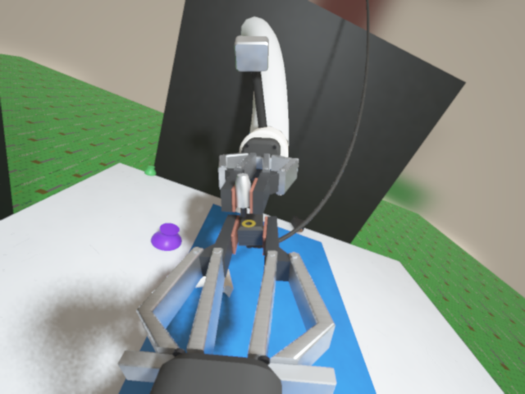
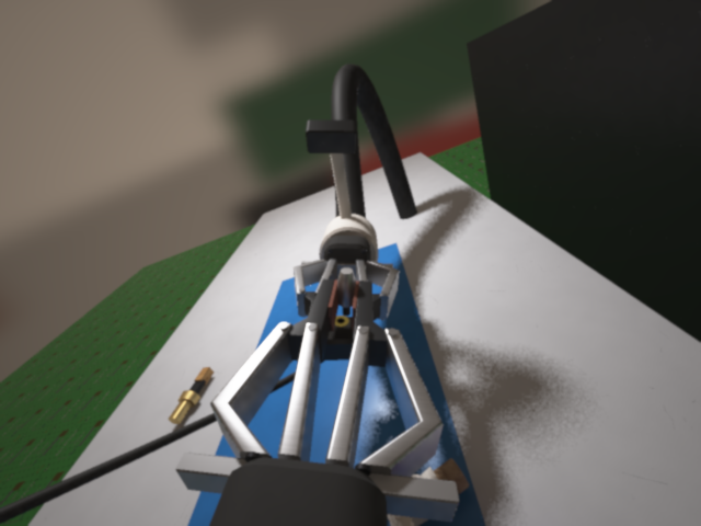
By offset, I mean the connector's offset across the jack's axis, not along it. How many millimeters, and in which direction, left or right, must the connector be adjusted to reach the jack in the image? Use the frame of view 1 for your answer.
3.8 mm, right

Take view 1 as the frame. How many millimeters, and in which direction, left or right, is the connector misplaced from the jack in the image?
3.8 mm, left
